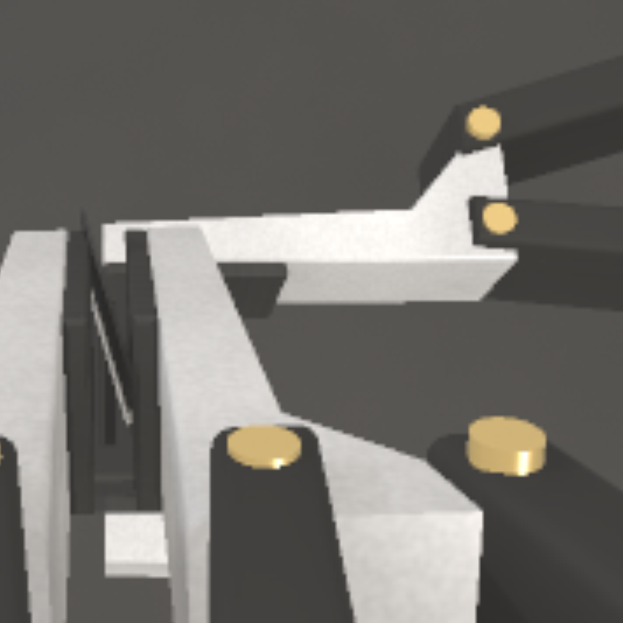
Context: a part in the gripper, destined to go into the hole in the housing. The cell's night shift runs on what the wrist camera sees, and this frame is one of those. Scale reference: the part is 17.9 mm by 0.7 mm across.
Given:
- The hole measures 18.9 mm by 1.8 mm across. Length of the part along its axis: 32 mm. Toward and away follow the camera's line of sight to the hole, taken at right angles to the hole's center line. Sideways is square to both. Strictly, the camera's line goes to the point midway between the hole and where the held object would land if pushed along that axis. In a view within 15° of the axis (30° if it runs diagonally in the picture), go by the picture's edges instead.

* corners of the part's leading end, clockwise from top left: (86, 289), (92, 287), (132, 423), (126, 424)
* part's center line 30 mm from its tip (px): (106, 296)
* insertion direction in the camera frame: [0.10, 0.39, 0.92]
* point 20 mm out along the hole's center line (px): (88, 325)
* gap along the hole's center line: 4.4 mm
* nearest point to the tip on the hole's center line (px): (104, 361)
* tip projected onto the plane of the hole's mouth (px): (112, 364)
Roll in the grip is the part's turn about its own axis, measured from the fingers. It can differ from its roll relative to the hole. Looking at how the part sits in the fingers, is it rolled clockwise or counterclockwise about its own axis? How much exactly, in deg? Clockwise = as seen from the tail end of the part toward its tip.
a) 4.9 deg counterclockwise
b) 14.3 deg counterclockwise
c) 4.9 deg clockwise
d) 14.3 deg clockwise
b
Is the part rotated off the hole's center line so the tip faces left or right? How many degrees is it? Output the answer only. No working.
left, 3.7 deg
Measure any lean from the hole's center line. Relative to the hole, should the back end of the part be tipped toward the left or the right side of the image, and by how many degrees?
Toward the left side, 3.7 degrees
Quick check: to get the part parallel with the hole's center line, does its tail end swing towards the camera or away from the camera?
away
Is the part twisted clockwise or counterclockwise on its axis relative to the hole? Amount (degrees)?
counterclockwise, 15.4 deg
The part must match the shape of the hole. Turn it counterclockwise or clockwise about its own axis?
clockwise
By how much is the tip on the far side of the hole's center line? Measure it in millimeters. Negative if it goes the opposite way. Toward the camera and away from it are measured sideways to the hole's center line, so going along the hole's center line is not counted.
0.5
